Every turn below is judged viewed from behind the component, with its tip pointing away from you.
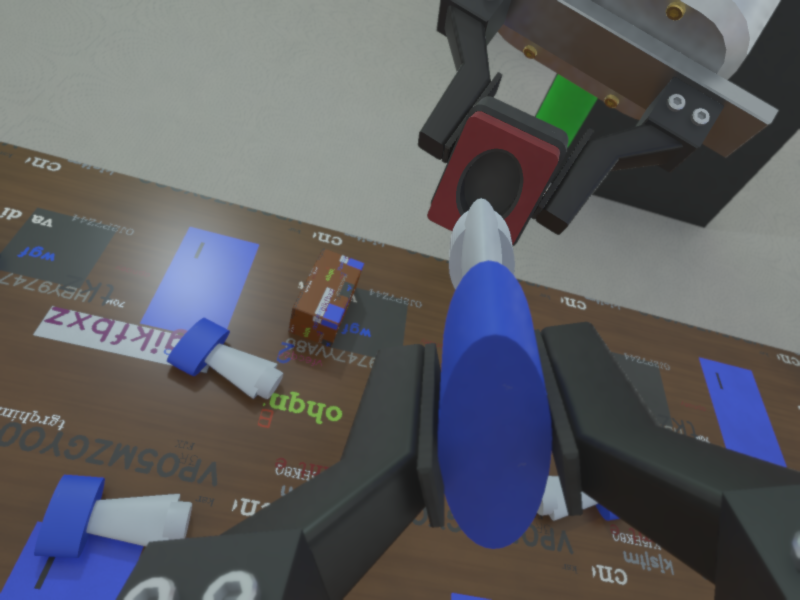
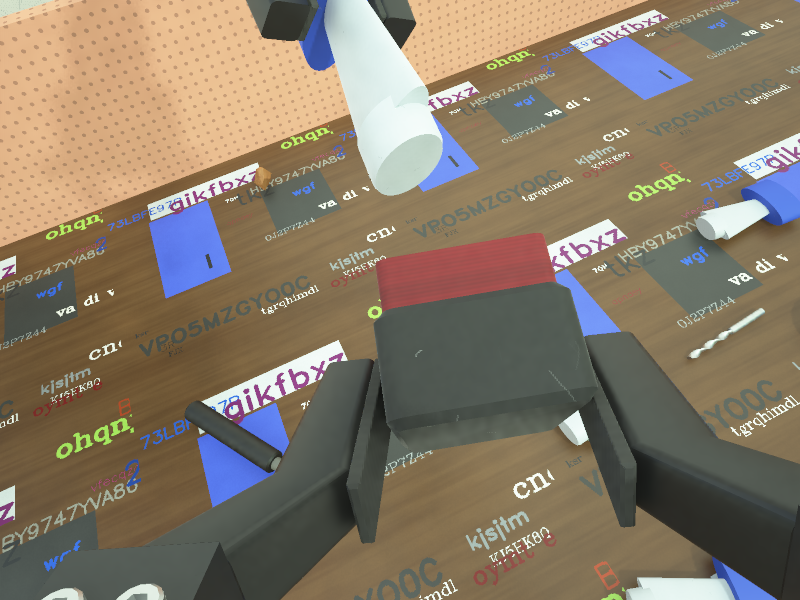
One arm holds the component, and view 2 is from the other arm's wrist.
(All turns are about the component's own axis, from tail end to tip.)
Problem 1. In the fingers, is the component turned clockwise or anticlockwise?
clockwise

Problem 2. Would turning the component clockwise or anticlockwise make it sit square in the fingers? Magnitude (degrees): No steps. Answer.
anticlockwise, 7 degrees

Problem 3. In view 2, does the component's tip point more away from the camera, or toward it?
toward
